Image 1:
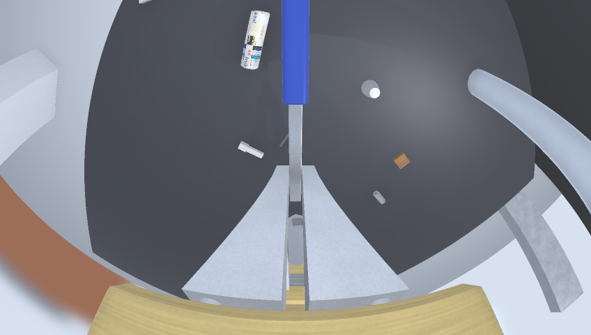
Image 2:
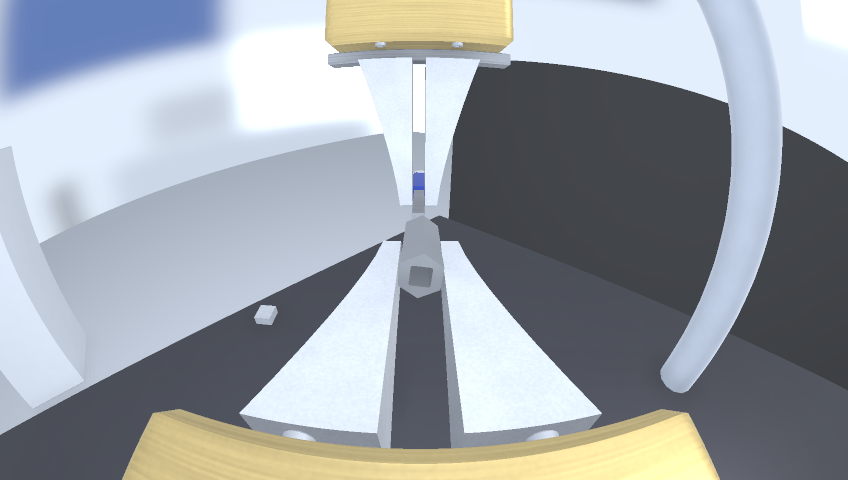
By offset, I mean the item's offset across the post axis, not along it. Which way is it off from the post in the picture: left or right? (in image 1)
Right
